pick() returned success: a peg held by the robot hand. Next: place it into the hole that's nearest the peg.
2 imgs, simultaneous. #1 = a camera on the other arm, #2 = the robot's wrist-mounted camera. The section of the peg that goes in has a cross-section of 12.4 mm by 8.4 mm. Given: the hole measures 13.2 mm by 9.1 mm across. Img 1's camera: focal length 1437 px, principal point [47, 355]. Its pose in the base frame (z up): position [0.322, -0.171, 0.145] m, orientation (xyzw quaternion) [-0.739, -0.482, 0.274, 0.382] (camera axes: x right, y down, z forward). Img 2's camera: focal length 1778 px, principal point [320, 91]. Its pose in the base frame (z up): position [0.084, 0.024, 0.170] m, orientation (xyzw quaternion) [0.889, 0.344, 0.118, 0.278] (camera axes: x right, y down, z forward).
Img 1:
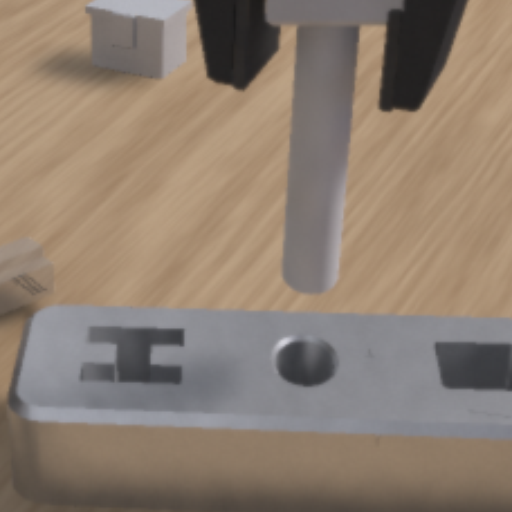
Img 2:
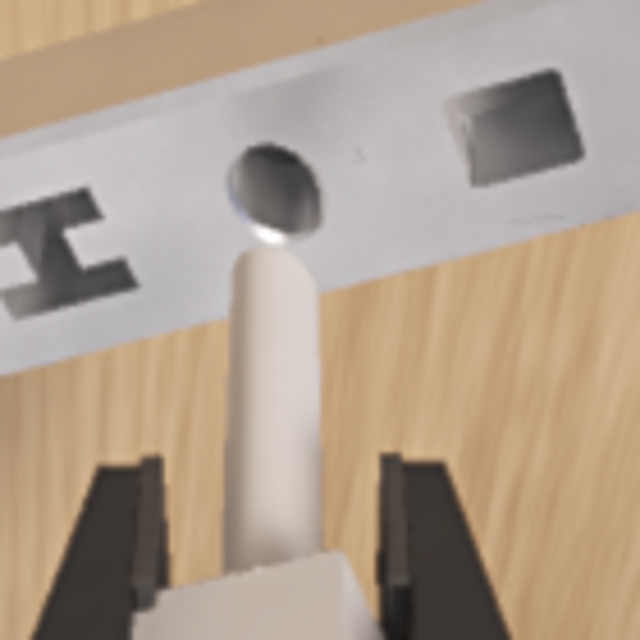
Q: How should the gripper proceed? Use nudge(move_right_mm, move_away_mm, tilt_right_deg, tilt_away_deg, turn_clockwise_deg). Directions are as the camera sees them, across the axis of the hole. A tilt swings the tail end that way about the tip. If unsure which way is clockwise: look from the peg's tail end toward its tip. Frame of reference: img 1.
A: nudge(0.3, 0.0, 0, 0, 0)
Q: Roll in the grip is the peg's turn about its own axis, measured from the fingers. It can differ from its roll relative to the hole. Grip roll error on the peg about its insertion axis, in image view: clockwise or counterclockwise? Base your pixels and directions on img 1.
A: counterclockwise
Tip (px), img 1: [309, 273]
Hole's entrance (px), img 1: [304, 359]
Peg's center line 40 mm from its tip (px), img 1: [328, 18]
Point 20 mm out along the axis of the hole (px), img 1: [313, 249]
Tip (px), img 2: [274, 291]
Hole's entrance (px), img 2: [277, 194]
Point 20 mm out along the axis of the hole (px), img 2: [276, 318]
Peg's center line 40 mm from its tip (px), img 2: [273, 610]
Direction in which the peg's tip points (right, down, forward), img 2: [-0.02, -0.58, 0.82]
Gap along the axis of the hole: 16 mm
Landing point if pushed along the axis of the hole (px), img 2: [274, 194]
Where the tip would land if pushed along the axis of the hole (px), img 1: [303, 359]
